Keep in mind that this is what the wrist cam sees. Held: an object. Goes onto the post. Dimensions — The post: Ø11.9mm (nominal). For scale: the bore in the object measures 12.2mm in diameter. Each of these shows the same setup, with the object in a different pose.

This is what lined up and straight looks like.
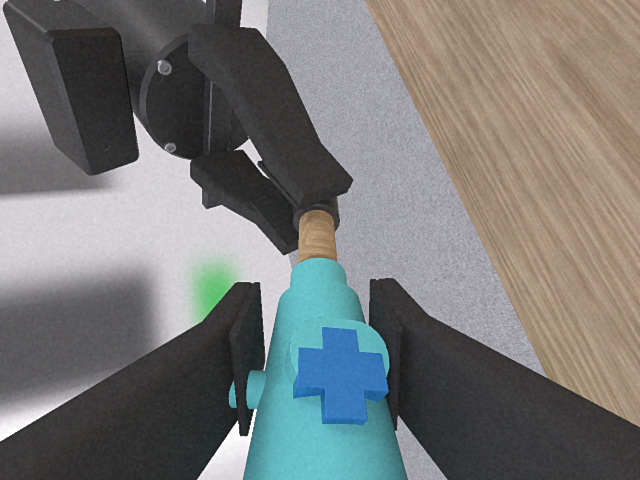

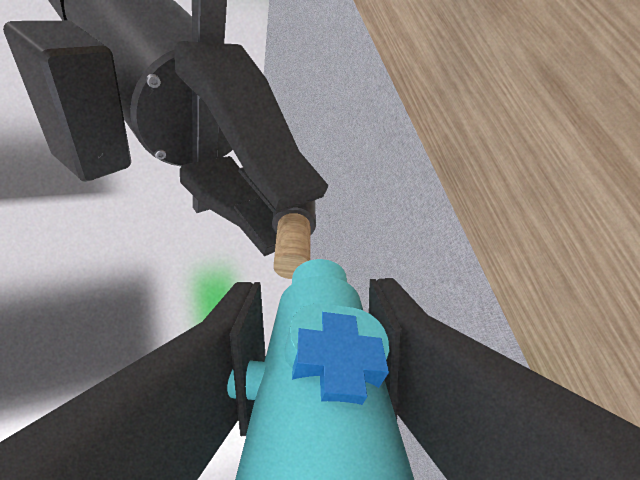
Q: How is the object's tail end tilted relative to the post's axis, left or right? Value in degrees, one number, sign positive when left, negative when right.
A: +1

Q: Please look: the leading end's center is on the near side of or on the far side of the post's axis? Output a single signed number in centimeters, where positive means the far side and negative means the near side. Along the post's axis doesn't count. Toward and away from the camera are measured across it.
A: -0.38

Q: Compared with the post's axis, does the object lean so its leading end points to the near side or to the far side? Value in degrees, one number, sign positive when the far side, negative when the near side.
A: +6

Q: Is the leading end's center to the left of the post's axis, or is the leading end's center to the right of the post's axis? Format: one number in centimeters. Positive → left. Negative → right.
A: -0.84

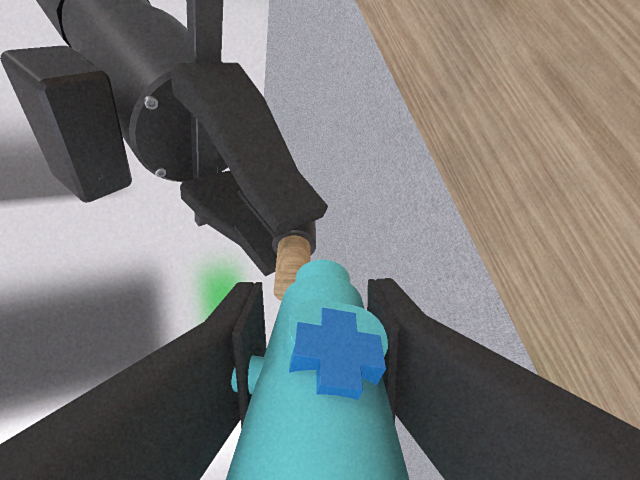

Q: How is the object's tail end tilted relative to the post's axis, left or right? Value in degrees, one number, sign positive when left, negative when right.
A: +3

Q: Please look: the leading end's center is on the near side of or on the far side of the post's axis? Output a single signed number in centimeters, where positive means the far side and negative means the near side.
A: -0.91

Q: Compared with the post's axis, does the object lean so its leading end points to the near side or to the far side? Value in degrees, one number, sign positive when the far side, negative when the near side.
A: +9

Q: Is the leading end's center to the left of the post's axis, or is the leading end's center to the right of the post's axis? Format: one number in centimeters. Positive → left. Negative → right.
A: -0.93

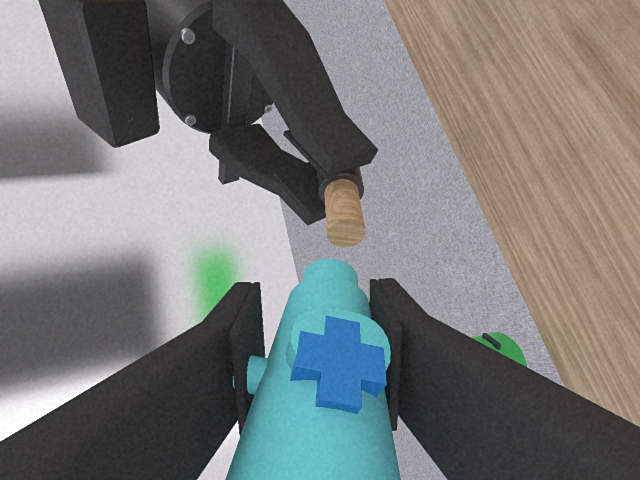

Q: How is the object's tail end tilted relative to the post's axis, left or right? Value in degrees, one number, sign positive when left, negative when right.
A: +6

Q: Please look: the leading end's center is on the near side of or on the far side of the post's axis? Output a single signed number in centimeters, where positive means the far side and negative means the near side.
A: +0.52

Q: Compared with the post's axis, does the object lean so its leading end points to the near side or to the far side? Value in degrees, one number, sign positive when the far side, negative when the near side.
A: +9

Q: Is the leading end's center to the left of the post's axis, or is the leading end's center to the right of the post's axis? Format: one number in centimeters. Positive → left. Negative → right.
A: +0.60

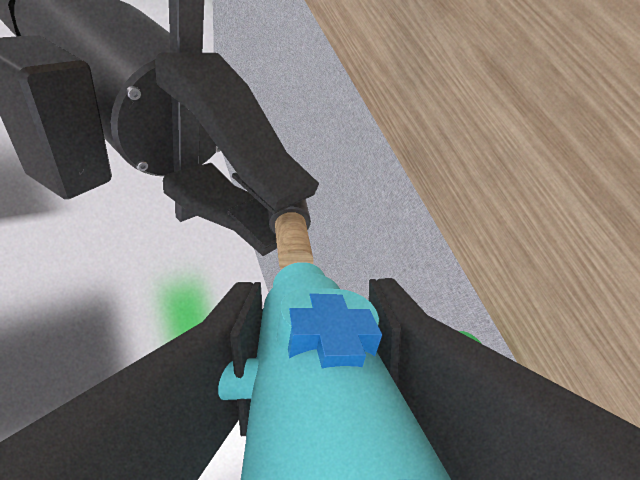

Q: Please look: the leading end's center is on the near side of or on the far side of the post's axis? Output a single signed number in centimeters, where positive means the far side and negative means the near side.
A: -0.51

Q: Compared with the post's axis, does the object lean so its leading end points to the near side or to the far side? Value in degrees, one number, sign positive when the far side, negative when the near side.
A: +16

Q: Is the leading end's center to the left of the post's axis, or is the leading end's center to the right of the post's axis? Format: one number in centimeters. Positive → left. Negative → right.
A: 0.00
